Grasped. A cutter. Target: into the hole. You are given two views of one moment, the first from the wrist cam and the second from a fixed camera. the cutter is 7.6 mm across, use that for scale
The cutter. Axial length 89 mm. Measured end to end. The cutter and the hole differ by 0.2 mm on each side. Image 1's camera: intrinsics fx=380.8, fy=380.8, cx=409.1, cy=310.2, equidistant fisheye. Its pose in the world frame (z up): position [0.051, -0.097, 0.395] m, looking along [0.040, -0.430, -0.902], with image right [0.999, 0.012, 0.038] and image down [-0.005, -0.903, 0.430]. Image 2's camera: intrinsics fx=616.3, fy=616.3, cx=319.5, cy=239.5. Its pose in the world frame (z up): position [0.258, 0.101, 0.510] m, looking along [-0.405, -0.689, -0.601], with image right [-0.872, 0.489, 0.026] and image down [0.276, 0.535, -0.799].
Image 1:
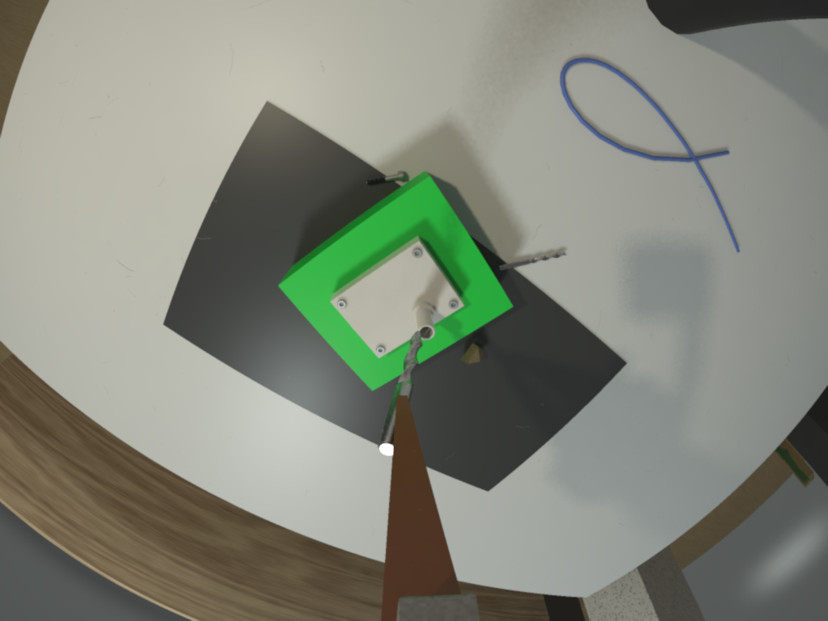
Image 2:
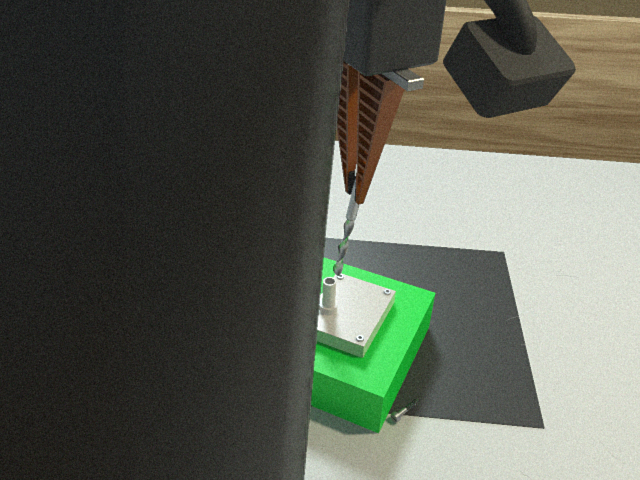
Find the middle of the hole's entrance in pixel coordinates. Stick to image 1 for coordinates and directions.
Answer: (426, 332)
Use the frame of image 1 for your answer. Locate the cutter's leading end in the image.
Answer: (418, 336)
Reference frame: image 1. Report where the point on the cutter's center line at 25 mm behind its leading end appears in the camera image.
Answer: (411, 360)
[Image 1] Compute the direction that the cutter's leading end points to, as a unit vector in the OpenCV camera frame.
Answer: [0.15, -0.42, 0.90]
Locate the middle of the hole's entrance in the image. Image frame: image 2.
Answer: (329, 281)
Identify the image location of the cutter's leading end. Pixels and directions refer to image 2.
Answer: (336, 273)
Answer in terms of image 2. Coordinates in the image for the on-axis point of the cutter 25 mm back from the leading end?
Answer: (343, 246)
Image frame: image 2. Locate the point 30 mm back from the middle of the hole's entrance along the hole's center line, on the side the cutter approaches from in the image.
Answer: (331, 250)
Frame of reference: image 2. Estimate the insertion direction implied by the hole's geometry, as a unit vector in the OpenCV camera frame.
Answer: [-0.03, 0.80, 0.60]
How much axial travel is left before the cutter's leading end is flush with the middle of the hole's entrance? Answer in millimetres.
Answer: 7 mm
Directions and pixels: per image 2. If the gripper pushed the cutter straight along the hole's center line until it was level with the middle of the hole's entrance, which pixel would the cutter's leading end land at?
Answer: (336, 280)
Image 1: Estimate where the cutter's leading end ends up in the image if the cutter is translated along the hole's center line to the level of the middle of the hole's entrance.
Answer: (417, 330)
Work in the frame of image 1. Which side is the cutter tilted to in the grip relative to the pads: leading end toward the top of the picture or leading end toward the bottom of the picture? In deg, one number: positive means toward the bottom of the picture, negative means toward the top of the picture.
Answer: 0
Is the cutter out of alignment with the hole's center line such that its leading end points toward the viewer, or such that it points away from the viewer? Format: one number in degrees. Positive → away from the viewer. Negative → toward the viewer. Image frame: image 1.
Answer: 2
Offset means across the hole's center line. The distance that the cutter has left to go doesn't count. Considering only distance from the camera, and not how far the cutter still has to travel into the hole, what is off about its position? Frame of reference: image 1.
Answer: It is too close to the camera
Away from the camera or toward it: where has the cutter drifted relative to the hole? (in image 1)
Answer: Toward it
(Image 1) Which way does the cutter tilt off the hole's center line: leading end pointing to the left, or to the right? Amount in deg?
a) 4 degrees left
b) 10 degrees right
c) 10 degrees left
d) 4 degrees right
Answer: b
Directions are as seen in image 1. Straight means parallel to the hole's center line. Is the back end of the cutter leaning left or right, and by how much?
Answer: Left, 10°
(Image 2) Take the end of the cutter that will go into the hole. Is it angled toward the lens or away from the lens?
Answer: Toward the lens
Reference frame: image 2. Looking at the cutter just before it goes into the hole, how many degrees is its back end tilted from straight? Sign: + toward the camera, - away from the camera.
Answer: -5°
